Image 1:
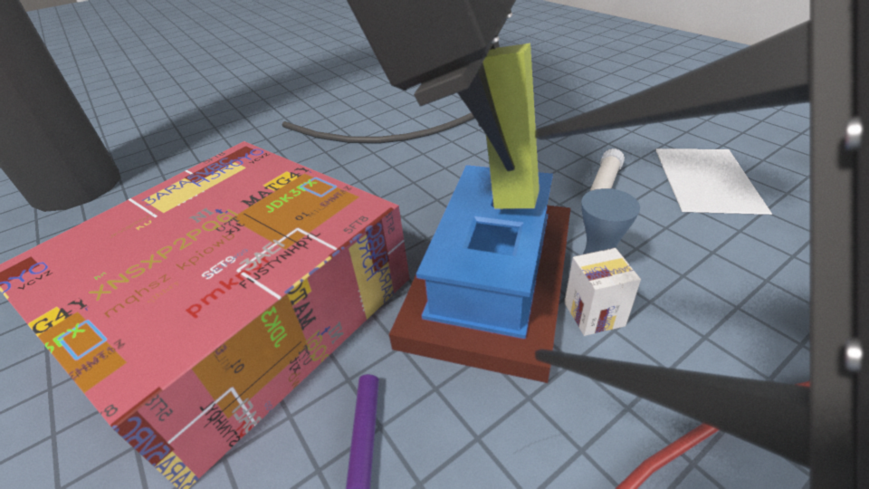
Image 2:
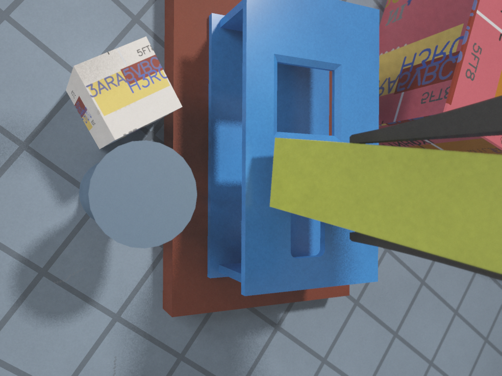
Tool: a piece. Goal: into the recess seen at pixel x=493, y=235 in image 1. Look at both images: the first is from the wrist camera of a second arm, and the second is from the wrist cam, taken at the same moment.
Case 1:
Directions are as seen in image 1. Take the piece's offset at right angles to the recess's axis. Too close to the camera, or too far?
Too far.
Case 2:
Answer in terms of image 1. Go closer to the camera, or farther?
Closer.
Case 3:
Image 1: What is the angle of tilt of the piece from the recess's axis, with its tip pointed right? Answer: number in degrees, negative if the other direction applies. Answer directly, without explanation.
7.4
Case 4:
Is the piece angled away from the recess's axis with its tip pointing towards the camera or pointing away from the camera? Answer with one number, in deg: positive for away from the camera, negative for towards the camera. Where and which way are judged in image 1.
-9.2
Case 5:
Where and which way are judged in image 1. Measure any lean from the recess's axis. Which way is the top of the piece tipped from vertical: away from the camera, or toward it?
away
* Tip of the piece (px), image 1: (517, 199)
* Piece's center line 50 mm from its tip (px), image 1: (509, 108)
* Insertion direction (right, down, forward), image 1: [0.07, 0.75, 0.66]
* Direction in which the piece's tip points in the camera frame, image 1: [0.17, 0.85, 0.51]
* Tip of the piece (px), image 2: (298, 172)
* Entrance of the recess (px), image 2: (309, 99)
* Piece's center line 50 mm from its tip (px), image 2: (439, 196)
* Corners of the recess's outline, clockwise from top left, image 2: (279, 60), (337, 69), (336, 135), (278, 131)
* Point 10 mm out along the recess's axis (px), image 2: (326, 93)
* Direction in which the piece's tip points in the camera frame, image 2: [-0.56, -0.14, 0.81]
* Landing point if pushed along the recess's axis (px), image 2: (288, 173)
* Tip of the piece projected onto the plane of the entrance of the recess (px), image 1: (516, 208)
